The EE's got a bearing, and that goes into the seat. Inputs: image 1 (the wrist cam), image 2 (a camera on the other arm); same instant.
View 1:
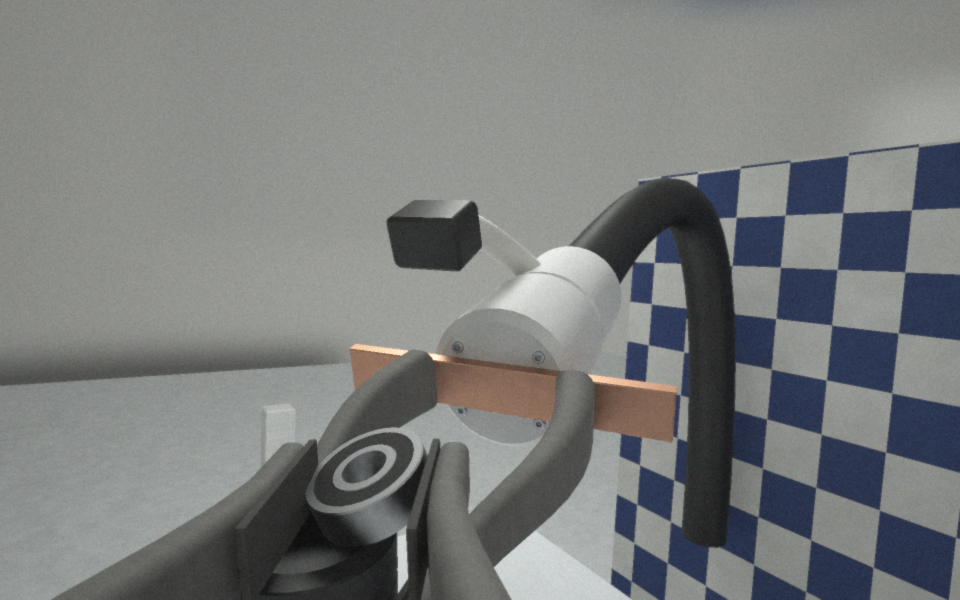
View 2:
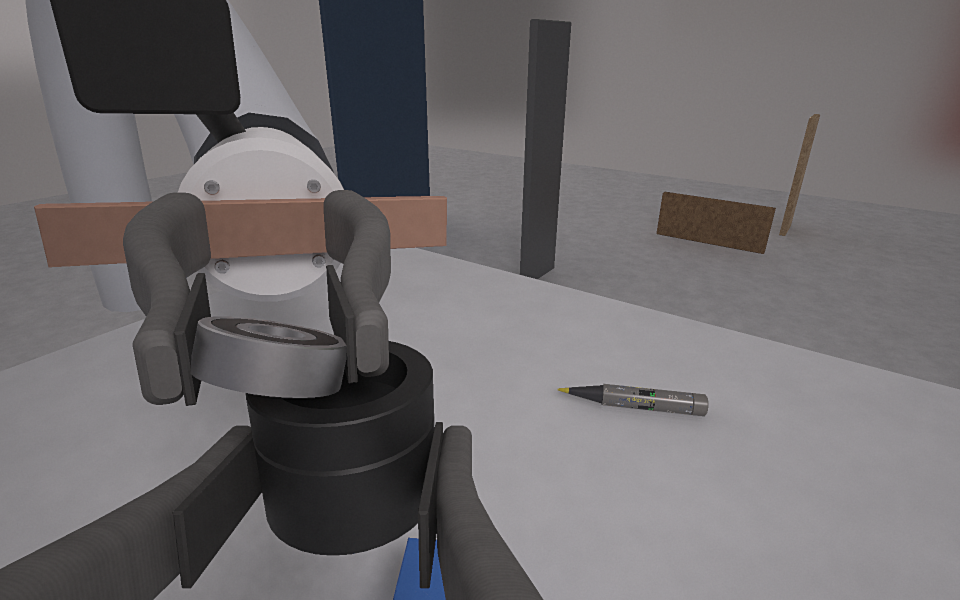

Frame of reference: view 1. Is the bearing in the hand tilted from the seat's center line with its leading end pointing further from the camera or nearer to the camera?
Further

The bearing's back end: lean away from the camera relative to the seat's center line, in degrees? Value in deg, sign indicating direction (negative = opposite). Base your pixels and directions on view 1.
-7
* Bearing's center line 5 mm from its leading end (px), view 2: (273, 350)
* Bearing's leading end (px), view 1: (378, 497)
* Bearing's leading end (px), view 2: (268, 376)
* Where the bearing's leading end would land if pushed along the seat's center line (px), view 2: (271, 400)
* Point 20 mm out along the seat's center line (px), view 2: (333, 282)
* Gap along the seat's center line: 5.0 mm
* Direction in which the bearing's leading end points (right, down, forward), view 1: [0.29, 0.89, 0.36]
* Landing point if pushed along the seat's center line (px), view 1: (379, 518)
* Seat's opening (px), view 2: (342, 374)
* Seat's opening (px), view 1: (307, 531)

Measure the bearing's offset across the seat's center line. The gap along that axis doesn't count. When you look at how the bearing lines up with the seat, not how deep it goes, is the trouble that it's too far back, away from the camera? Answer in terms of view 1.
Yes

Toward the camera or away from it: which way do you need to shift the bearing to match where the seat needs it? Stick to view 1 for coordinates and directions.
Toward
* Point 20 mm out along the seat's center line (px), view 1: (304, 442)
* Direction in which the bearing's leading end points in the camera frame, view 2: [-0.21, 0.98, 0.03]
